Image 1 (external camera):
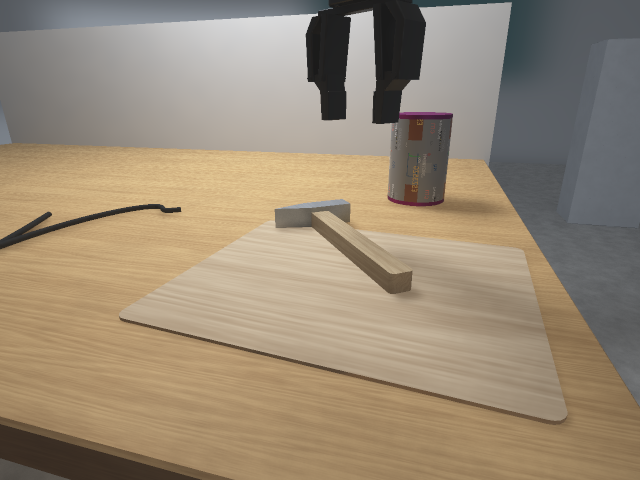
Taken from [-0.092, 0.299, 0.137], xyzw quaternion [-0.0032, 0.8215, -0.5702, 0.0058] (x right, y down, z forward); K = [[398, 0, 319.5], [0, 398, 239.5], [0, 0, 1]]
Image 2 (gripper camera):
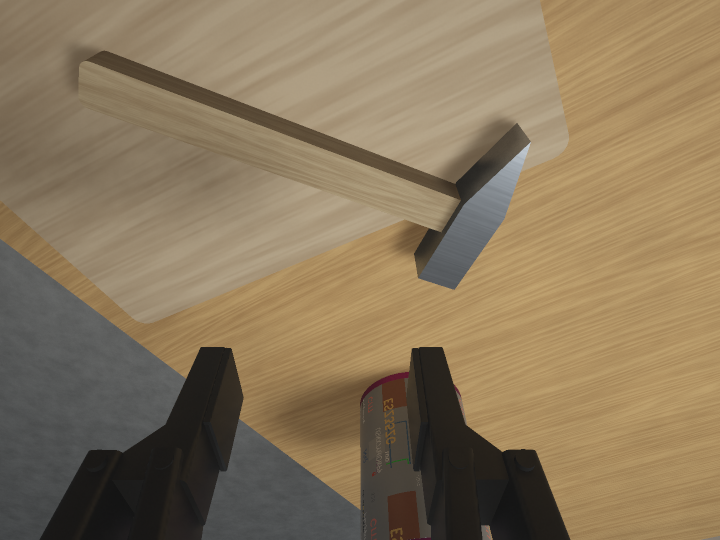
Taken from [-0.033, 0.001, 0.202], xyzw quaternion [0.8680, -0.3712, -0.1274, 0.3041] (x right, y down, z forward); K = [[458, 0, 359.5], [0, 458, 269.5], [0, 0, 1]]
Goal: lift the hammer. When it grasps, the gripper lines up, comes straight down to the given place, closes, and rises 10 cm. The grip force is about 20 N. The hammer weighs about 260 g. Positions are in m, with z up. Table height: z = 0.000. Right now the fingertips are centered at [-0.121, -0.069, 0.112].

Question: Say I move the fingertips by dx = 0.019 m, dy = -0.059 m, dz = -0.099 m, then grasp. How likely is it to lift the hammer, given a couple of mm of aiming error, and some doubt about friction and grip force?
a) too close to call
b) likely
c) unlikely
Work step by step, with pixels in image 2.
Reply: Open fingertips: [395, 251] and [497, 251]
Their height above the table: 0.012 m
Way in: clear.
The fingers overlap it by 0.009 m from their tips.
Width at the pads: 0.028 m
Once gripped, the pads press on it head-on.
Weight: about 260 g
Center of mass: [446, 214], 0.021 m horizontally from the middle of where it's gripped
The pads can hold that.
Answer: b

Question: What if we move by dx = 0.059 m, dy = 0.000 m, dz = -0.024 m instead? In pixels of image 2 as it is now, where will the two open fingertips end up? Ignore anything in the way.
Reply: [372, 211] and [551, 211]

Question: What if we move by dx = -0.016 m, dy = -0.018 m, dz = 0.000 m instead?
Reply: [257, 418] and [411, 418]

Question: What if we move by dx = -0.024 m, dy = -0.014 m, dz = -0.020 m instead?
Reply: [243, 377] and [382, 377]

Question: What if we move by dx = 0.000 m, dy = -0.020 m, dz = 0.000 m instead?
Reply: [290, 401] and [450, 400]

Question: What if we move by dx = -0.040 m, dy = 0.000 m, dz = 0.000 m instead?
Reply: [170, 427] and [321, 427]

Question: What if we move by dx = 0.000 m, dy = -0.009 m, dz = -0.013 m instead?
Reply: [267, 353] and [422, 353]

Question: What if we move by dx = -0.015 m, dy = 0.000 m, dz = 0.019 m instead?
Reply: [195, 450] and [376, 450]

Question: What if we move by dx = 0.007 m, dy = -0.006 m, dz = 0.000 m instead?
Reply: [268, 370] and [439, 370]
